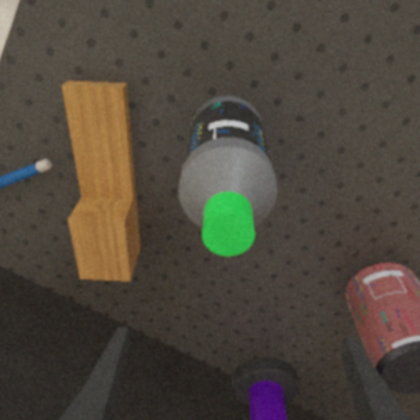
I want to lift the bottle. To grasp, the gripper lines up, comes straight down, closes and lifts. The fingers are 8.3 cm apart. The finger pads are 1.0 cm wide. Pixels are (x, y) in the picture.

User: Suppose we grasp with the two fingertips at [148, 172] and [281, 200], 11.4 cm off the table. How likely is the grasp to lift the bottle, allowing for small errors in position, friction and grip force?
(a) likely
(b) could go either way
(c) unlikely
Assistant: b
